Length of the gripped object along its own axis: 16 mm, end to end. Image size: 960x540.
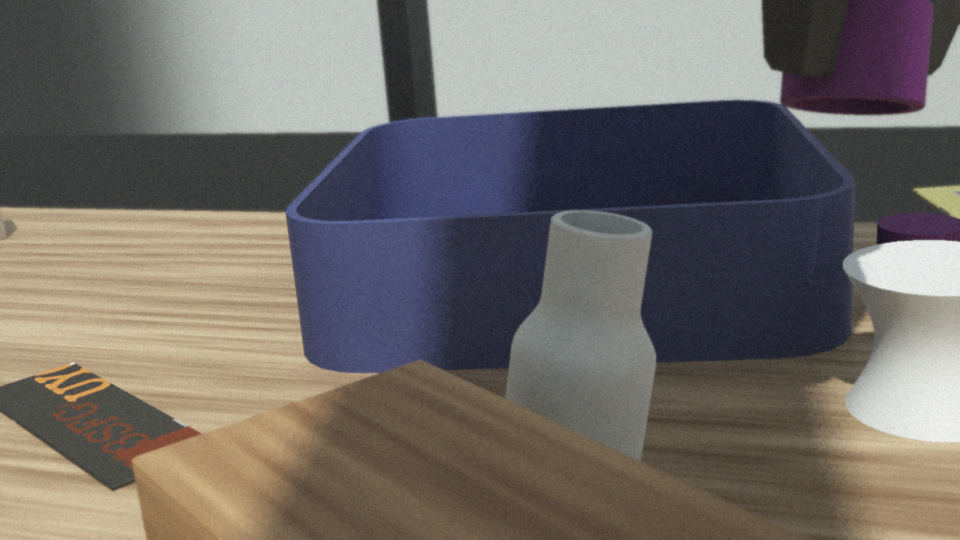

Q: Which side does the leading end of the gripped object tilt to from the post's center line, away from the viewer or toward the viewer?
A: Toward

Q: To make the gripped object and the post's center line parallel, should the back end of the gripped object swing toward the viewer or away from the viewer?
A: Toward

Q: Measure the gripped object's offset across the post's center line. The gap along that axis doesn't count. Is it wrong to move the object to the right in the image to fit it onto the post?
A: Yes

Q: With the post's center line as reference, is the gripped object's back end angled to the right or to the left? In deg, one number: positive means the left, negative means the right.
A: 5

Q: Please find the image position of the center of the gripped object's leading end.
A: [851, 106]

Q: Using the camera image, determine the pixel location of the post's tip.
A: [601, 222]

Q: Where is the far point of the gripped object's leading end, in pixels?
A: [844, 115]

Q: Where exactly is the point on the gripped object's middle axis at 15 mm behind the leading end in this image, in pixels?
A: [858, 14]

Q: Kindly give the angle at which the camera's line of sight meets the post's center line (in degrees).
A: 77°

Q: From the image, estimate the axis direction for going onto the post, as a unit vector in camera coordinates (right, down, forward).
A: [-0.10, 0.95, 0.29]

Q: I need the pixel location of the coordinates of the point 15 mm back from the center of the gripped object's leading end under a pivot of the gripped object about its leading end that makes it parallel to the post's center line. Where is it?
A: [869, 12]

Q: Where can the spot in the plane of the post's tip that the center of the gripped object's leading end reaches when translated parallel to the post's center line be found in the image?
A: [821, 255]

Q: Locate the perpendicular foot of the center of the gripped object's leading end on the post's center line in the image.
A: [622, 77]
